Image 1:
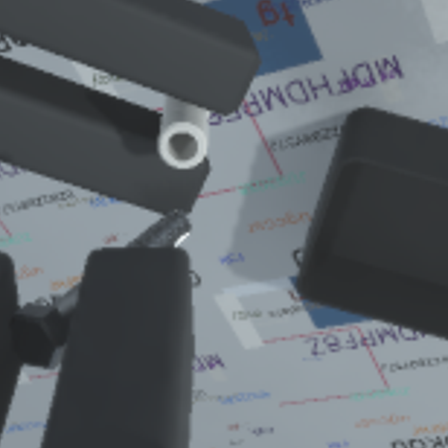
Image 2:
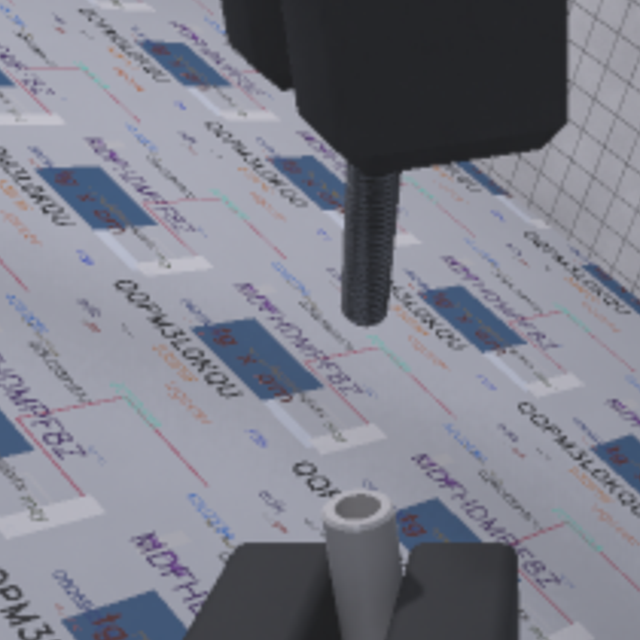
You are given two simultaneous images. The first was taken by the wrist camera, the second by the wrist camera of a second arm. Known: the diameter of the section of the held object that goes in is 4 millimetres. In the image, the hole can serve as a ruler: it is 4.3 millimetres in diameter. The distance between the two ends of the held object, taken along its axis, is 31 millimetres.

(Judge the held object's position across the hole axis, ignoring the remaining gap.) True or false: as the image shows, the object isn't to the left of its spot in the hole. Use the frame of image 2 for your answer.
True
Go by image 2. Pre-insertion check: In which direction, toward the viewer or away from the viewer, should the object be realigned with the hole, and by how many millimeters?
Toward the viewer, 0.8 mm
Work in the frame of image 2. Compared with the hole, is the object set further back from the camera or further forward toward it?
Further back
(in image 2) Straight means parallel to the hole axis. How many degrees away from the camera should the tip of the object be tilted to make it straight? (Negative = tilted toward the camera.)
-26°
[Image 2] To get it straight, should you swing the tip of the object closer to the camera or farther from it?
closer
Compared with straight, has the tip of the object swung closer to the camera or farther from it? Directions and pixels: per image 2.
farther
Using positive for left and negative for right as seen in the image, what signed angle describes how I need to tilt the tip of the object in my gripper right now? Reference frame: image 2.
-7°
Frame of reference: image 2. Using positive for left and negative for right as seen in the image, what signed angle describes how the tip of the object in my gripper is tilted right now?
7°
